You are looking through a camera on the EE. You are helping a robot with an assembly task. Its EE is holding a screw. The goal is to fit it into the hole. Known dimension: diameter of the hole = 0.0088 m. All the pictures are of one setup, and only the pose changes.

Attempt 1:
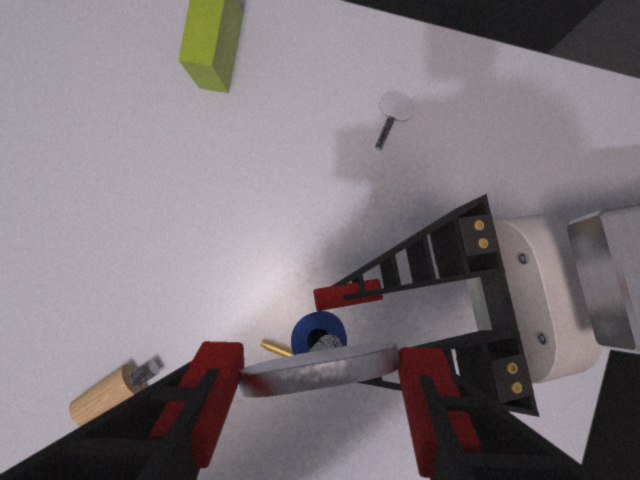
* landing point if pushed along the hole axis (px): (330, 341)

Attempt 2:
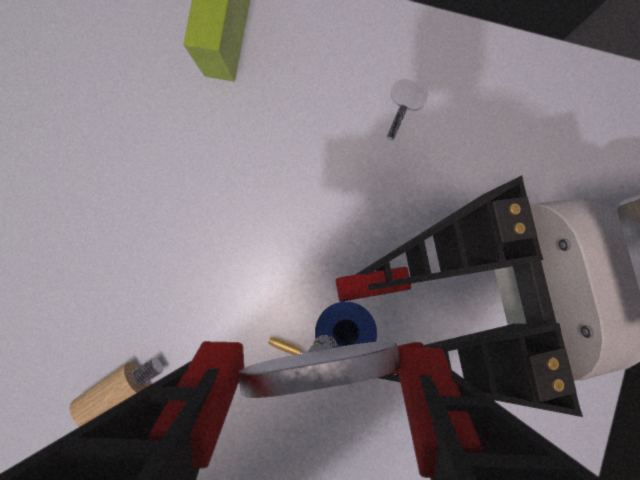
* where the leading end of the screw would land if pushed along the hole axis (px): (325, 345)

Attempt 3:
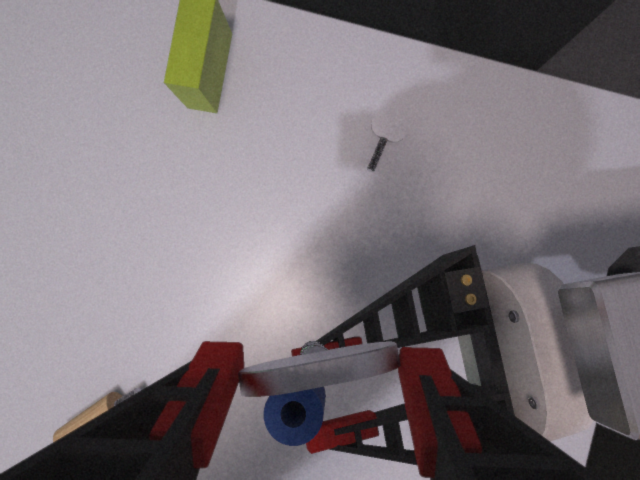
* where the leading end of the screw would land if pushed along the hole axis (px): (315, 348)

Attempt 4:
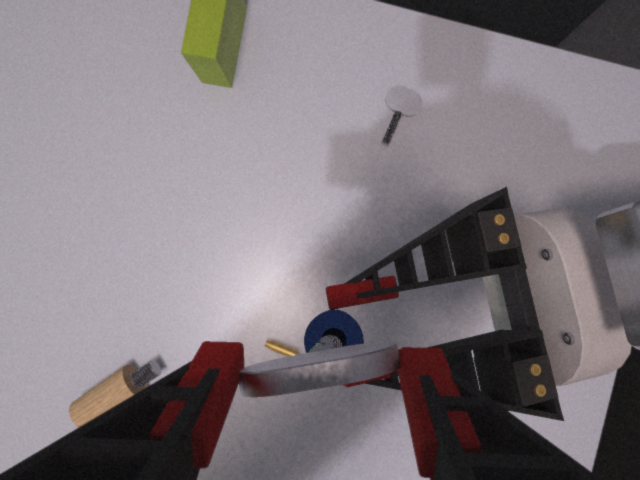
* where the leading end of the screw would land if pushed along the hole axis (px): (330, 344)

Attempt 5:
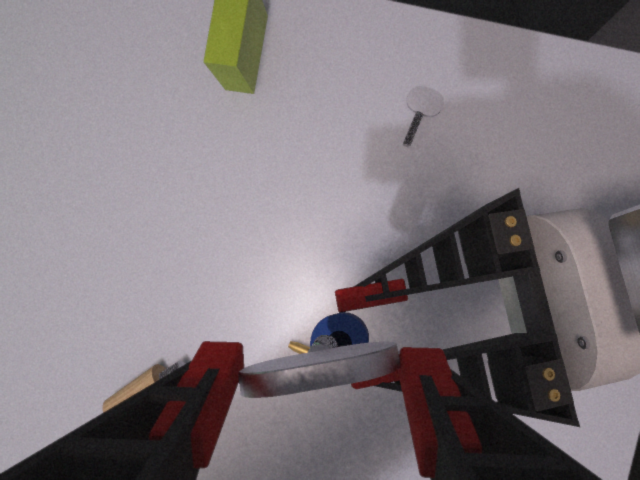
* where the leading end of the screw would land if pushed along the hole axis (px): (329, 343)

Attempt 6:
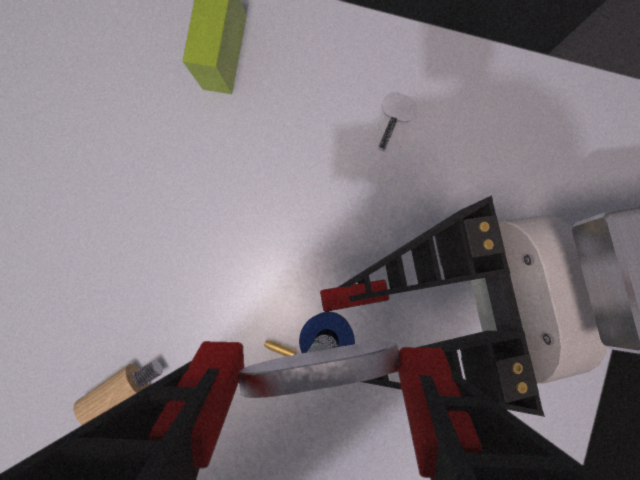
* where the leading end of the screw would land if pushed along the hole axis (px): (326, 341)

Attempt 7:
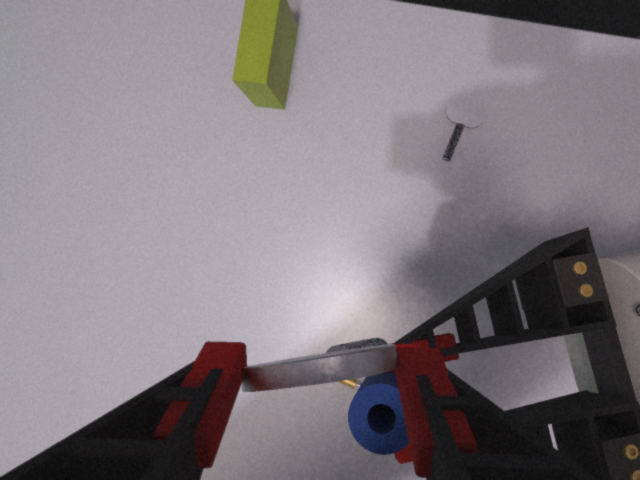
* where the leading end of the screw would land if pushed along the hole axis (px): (378, 350)
